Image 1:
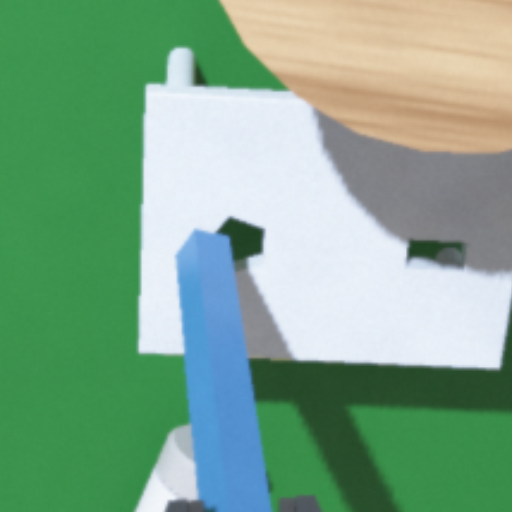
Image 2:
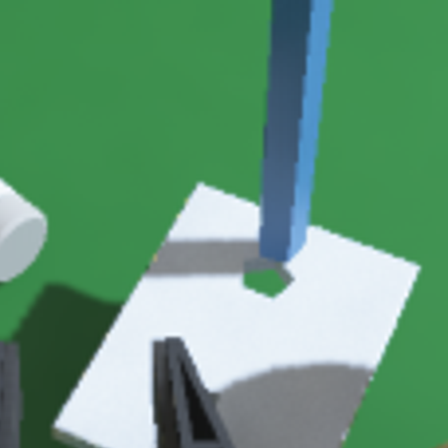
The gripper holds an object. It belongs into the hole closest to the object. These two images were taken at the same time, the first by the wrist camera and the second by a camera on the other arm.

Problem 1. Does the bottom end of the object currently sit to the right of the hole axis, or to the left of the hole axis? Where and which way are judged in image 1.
Left
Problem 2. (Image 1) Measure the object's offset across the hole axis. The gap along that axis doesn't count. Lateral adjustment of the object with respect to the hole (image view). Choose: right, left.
Right
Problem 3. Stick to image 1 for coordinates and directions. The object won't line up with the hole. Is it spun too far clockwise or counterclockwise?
It's spun 4.8° too far counterclockwise.
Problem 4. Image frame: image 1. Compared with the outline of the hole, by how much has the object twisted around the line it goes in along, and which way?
Anticlockwise, 4.8°.
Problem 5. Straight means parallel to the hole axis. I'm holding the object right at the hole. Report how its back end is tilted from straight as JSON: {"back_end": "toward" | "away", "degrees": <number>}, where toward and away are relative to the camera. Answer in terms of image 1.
{"back_end": "away", "degrees": 4.0}
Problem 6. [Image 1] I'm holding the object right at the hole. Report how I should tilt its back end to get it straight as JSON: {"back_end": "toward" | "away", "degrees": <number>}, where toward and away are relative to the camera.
{"back_end": "toward", "degrees": 4.0}
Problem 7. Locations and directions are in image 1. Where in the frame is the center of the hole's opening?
(237, 245)
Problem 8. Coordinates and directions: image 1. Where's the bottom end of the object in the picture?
(205, 253)
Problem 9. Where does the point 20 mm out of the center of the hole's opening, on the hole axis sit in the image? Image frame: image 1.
(239, 297)
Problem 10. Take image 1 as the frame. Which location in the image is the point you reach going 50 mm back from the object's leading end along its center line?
(226, 423)
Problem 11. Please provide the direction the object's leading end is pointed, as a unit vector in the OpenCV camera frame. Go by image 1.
[-0.09, -0.59, 0.80]
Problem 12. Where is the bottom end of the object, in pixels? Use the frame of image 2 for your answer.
(279, 243)
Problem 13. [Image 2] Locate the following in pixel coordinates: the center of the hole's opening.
(266, 276)
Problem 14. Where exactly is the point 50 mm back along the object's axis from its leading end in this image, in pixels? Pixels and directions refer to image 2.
(294, 54)
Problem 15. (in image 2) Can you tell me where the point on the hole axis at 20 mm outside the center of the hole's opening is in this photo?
(280, 208)
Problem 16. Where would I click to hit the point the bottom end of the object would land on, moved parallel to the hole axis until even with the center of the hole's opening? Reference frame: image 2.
(277, 256)
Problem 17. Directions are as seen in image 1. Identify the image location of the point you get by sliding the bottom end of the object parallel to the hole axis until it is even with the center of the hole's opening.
(205, 244)
